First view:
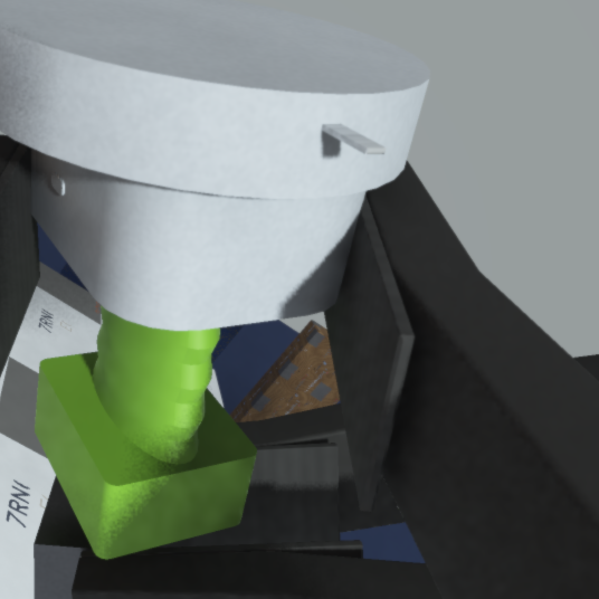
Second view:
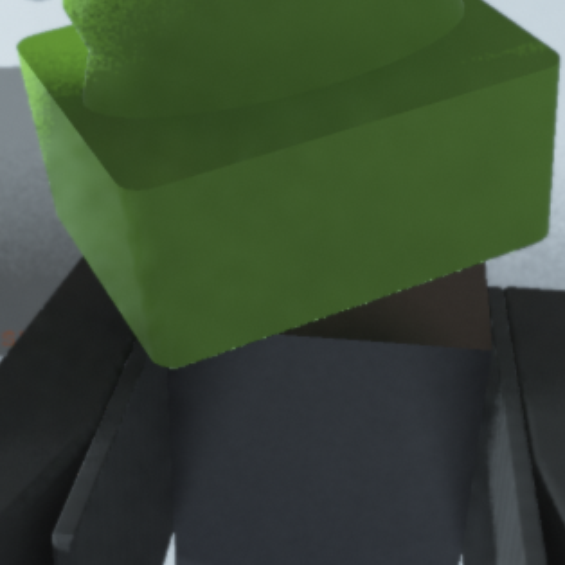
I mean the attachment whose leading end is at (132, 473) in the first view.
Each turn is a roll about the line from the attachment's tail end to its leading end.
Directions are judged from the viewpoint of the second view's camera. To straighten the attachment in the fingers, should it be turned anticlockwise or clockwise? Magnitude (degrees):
clockwise, 29°
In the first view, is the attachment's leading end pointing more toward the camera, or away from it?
away
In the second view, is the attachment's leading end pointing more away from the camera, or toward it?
away
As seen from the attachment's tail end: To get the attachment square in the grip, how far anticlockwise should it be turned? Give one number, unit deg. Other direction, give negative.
-29
